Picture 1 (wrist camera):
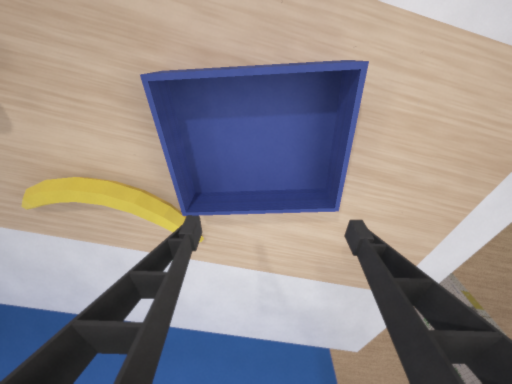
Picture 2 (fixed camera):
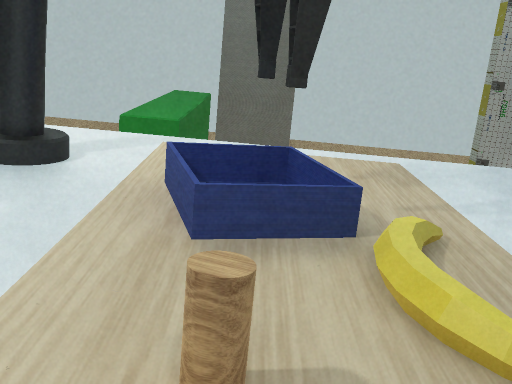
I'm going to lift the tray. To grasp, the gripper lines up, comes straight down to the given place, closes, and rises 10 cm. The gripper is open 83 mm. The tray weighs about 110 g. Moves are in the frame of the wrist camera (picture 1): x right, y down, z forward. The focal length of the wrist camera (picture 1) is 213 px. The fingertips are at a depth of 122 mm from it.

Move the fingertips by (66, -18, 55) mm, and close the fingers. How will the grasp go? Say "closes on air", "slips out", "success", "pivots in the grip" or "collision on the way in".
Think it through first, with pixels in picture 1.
Open fingertips: (298, 192) and (398, 194)
Their height above the table: 41 mm
Way in: clear.
Between the pads: nothing. They close 4 mm short of it.
Answer: closes on air

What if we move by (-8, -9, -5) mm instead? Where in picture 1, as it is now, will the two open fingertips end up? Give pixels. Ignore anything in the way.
(183, 208) and (335, 212)

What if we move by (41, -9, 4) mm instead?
(271, 208) and (412, 211)
